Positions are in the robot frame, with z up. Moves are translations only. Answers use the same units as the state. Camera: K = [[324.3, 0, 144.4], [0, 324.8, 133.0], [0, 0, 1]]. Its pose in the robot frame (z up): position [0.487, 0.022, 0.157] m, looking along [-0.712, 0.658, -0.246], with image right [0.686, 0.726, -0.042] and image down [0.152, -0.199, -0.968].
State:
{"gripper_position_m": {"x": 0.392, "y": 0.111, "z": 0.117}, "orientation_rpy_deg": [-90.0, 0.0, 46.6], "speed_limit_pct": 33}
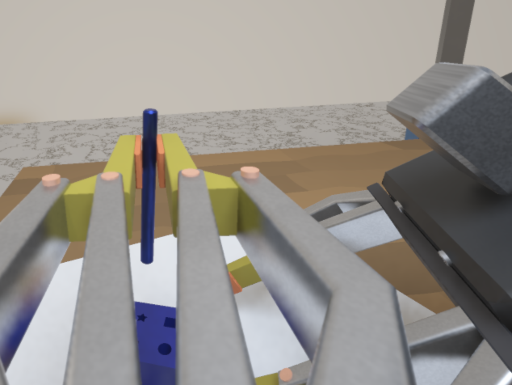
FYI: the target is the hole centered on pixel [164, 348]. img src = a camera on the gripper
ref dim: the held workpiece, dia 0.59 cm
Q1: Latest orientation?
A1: [-90.0, 0.0, 46.6]

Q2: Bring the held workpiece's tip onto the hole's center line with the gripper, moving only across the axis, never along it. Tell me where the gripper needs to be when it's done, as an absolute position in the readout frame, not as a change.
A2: {"x": 0.403, "y": 0.109, "z": 0.117}

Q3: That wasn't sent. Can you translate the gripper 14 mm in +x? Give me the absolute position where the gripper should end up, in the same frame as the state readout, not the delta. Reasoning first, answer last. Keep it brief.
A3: Now at {"x": 0.392, "y": 0.111, "z": 0.117}
Move by {"x": 0.014, "y": 0.000, "z": 0.000}
x: 0.392 + 0.014 = 0.406
y: 0.111 + 0.000 = 0.111
z: 0.117 + 0.000 = 0.117
Answer: {"x": 0.406, "y": 0.111, "z": 0.117}
